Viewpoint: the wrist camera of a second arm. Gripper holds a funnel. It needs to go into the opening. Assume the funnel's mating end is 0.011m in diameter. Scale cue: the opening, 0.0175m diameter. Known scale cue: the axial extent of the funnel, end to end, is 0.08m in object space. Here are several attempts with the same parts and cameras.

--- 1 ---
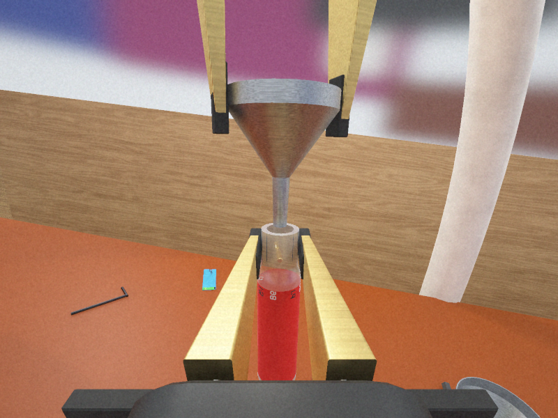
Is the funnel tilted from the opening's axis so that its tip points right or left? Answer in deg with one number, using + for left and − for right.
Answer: 0
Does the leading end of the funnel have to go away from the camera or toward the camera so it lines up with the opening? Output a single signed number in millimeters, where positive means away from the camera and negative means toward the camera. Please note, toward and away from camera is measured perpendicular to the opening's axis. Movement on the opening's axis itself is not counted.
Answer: -2
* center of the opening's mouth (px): (280, 228)
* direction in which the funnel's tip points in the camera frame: [-0.02, 0.96, 0.28]

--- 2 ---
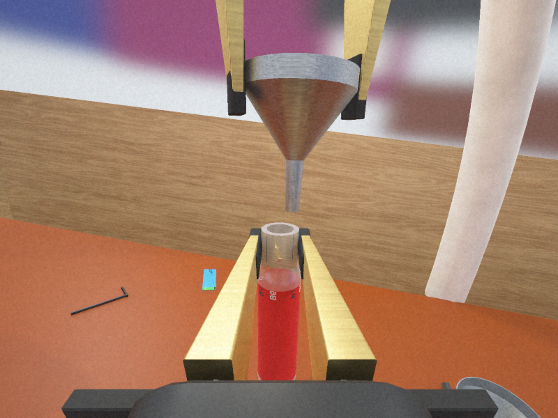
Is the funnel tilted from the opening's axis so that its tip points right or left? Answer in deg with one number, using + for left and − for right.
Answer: +1
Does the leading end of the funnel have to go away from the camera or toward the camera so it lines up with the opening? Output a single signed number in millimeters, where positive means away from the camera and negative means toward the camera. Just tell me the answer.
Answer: -3
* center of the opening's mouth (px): (280, 228)
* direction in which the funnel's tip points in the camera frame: [-0.04, 0.96, 0.28]

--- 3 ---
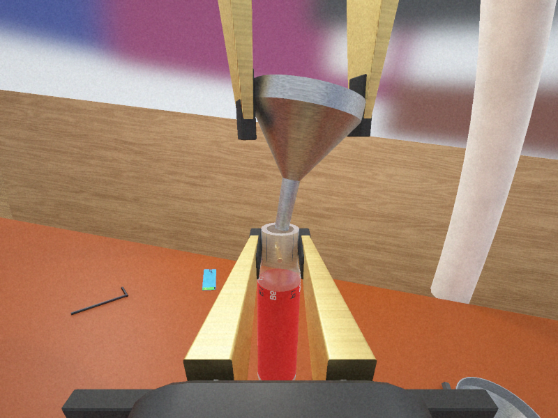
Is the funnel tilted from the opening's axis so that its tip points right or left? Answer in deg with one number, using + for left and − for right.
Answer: +9
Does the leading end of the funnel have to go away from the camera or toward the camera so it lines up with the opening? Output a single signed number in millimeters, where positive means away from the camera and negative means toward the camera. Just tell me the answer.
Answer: +2
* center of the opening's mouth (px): (280, 228)
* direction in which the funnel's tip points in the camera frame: [-0.19, 0.96, 0.22]

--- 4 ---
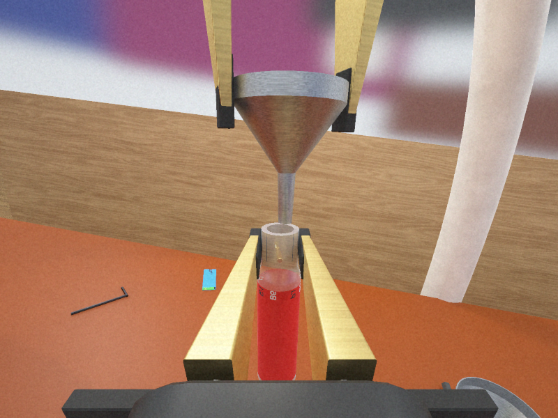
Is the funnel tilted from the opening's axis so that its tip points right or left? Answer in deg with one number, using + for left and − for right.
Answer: 0
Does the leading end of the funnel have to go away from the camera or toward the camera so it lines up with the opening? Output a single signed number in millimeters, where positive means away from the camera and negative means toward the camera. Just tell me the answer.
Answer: -1
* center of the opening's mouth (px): (280, 228)
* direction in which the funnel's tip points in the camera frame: [-0.02, 0.96, 0.28]

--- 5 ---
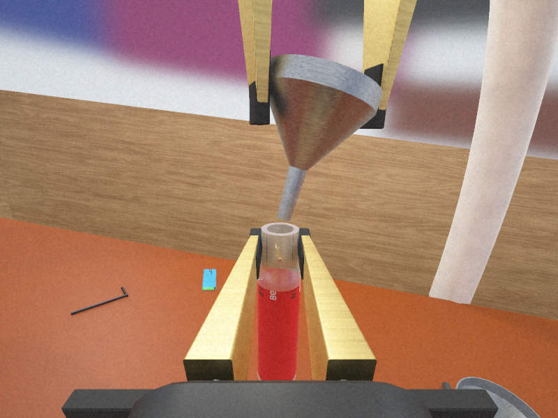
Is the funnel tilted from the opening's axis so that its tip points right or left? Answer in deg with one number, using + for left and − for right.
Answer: +15
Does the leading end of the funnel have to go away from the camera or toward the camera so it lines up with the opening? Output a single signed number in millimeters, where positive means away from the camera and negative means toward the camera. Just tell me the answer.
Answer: +5
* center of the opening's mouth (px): (280, 228)
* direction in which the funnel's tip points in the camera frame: [-0.27, 0.94, 0.21]

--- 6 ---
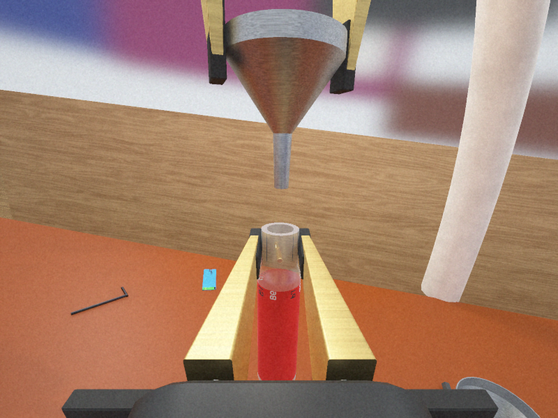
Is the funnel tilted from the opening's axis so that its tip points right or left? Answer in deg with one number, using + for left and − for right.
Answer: 0
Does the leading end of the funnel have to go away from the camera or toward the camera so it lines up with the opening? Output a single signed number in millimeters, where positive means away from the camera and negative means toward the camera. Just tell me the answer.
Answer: 0
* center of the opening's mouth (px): (280, 228)
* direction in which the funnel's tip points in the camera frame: [-0.02, 0.96, 0.28]

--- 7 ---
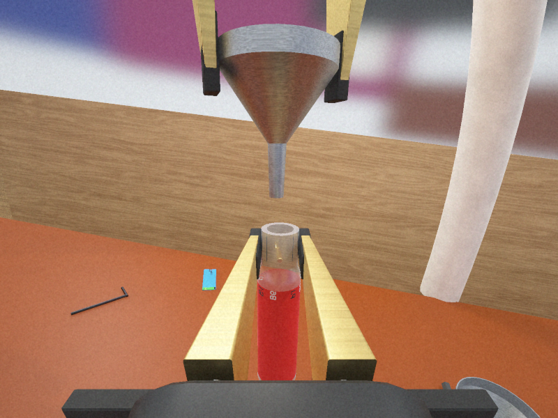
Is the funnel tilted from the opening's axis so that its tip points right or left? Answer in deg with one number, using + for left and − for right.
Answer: 0
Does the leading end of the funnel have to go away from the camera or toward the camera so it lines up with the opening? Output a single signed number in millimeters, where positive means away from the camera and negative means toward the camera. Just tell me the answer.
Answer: +1
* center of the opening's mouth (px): (280, 228)
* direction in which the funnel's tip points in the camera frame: [-0.02, 0.96, 0.28]

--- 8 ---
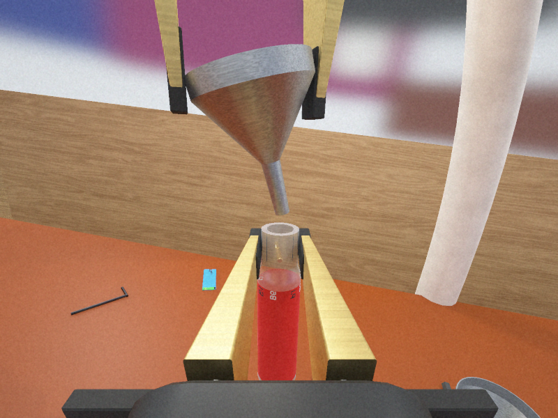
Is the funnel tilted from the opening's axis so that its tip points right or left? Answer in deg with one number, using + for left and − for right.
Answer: -14
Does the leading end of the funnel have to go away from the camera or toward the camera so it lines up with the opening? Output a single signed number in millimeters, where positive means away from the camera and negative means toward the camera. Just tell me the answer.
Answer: +6
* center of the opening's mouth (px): (280, 228)
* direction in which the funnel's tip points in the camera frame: [0.22, 0.91, 0.35]
